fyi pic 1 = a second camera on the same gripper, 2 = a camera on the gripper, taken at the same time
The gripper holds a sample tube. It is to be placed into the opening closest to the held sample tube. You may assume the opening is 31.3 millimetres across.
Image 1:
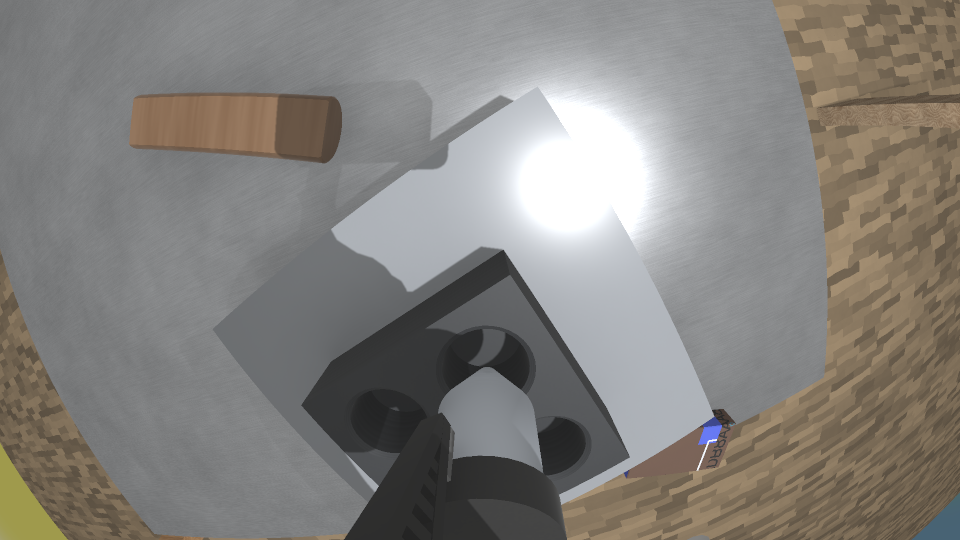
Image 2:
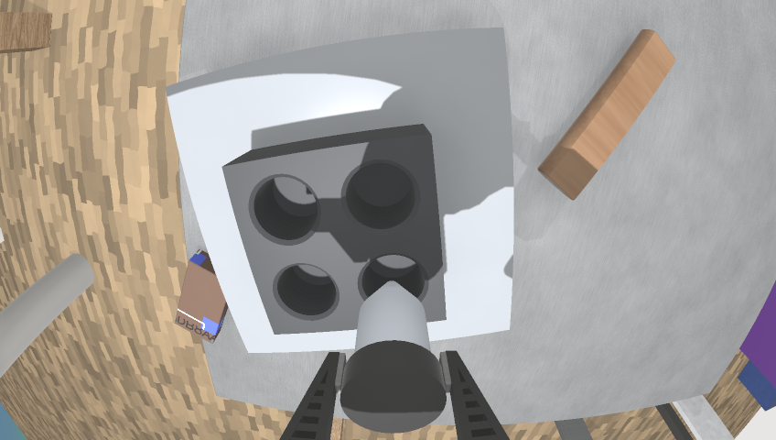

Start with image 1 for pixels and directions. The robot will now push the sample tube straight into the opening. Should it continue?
Yes. It's lined up and straight, so slide it straight in.

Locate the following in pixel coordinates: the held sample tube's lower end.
(487, 375)

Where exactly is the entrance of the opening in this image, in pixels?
(485, 371)

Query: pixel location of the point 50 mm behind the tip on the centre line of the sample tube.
(484, 476)

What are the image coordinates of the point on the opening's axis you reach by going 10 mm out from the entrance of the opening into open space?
(486, 386)

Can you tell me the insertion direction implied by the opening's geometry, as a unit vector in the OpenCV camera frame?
[0.00, -0.26, 0.97]

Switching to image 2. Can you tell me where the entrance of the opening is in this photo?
(393, 284)

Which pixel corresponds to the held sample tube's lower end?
(391, 287)

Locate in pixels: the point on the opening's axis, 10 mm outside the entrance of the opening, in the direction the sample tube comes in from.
(393, 296)

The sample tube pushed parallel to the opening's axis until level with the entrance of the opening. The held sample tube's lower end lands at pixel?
(391, 285)

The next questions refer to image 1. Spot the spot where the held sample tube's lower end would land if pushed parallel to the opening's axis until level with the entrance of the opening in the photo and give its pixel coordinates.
(487, 373)
